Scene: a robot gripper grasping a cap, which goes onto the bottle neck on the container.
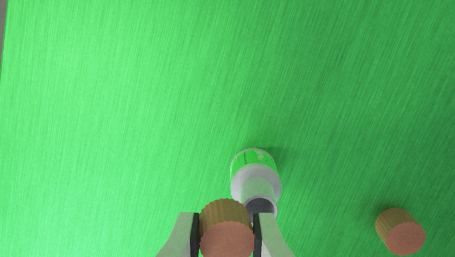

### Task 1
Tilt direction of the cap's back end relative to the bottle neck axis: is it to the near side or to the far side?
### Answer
far side

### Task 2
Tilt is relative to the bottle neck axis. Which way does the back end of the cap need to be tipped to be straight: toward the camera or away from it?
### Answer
The back end needs to be tipped toward the camera.

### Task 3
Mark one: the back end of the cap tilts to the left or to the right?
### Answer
right

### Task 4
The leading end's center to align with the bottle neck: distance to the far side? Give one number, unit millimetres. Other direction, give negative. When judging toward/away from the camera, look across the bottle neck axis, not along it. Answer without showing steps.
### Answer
1.8
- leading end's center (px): (223, 220)
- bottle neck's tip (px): (259, 211)
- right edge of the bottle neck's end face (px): (278, 210)
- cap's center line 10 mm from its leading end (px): (225, 233)
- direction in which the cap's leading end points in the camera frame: [-0.11, -0.37, 0.92]
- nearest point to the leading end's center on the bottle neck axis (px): (261, 221)
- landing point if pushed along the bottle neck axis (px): (223, 210)
